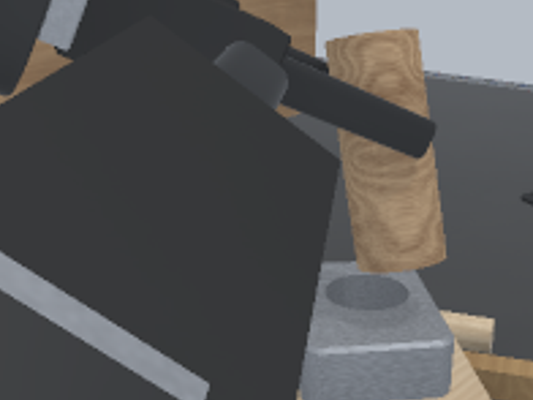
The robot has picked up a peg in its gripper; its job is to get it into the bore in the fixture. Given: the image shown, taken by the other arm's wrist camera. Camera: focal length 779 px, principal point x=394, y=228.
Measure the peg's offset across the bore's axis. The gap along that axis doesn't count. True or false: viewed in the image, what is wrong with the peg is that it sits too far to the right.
True
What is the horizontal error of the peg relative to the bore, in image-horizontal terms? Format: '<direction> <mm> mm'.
right 11 mm
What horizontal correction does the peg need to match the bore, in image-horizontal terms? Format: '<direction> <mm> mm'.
left 11 mm
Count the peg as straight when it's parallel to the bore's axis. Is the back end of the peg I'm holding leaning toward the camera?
No.
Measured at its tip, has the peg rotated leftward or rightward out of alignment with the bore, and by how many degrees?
Rightward, 10°
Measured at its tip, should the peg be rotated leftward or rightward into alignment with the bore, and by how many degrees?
Leftward, 10°
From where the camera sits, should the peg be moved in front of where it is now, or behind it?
behind
